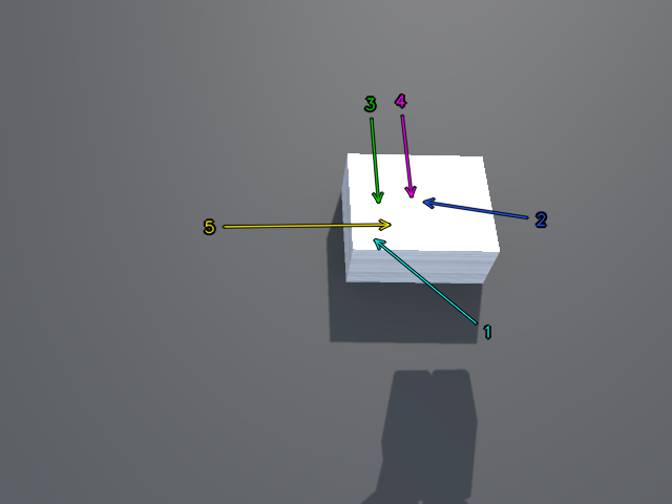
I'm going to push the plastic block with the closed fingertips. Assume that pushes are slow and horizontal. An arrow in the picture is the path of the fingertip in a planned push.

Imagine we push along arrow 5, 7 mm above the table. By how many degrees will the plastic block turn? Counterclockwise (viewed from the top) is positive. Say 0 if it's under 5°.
0
